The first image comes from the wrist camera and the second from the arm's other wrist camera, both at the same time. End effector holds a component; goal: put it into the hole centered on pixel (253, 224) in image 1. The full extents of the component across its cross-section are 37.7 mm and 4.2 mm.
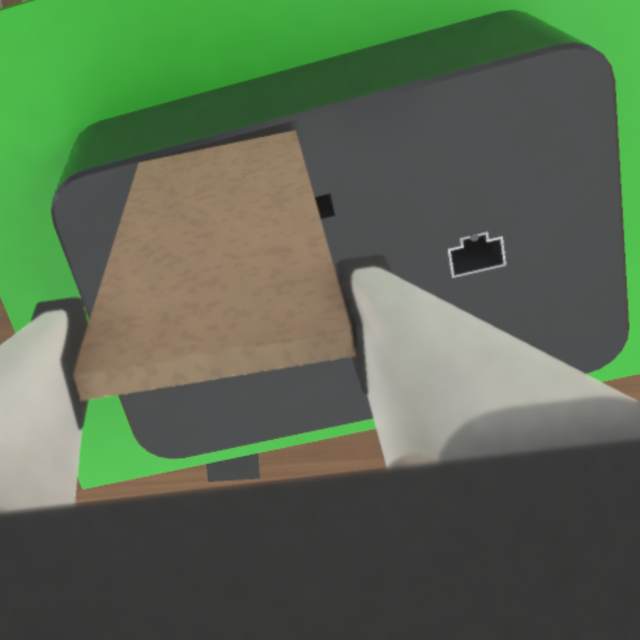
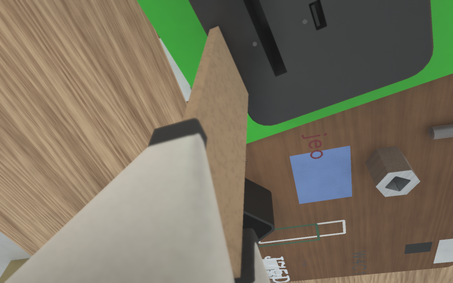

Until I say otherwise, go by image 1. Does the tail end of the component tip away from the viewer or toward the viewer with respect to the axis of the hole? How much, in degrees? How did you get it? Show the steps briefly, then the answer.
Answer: Leading end at (217,154)
50 mm back along its center line: (215,236)
If it were straight, that would be at (225,246)
The difference has a component of 11.8 px toward the viewer
At about 4.94 px/mm, that's 11.8 / 4.94 = 2.4 mm
Its tail end leans asin(2.4 / 50) = 3° that way, so its leading end points away from the viewer
Answer: toward, 3 degrees
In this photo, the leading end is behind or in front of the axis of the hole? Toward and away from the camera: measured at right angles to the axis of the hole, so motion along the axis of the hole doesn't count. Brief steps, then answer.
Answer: Image 1: leading end at (217,154), hole at (253,224)
Image 2: leading end at (230,63), hole at (266,38)
Let g be the gap along the axis, d the offset away from image 1's camera, and s the offset to the right in image 1
s ≈ -6.4 mm
In image 1 it looks -17.6 mm out along the axis: 0.42 g + 0.91 d + 0.03 s = -17.6
In image 2 it looks -18.8 mm across the axis (right is positive): 1.0 d - 0.08 s = -18.8
Solving: g = 0.4 mm, d = -19.3 mm
Answer: in front
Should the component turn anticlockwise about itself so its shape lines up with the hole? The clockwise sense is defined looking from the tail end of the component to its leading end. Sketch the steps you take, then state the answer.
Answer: Across its leading end, its midline runs from (140,170) to (297,138)
Matched to the hole, that would run from (142,174) to (296,134)
So it's rolled about 3° clockwise
Answer: yes
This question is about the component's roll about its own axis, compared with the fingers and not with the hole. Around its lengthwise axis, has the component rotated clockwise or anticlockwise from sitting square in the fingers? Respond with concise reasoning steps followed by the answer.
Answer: Across its leading end, its midline runs from (140,170) to (297,138)
Square in the fingers, that would run from (140,166) to (297,143)
So it's rolled about 3° anticlockwise
Answer: anticlockwise
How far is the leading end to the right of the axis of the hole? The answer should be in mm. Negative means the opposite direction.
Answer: -6.4
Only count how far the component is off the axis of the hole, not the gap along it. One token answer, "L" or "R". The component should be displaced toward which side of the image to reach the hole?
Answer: R
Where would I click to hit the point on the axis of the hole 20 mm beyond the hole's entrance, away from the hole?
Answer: (259,260)
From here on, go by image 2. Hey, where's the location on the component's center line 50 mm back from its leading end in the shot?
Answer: (221,130)
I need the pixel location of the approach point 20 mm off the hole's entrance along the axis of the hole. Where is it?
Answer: (269,56)
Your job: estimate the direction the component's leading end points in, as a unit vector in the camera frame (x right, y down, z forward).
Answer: [0.08, -0.67, 0.74]
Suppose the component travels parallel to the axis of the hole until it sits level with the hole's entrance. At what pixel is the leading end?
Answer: (230,63)
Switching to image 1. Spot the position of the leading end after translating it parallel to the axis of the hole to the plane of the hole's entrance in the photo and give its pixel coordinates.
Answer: (217,153)
